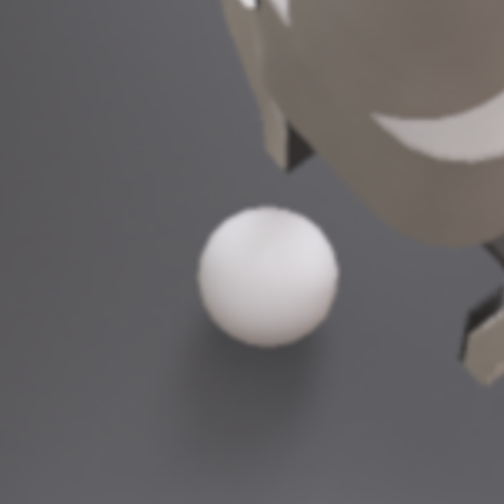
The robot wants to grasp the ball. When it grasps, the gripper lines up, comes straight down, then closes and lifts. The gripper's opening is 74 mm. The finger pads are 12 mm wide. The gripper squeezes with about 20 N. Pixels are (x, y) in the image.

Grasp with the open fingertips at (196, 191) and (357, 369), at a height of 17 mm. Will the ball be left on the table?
No
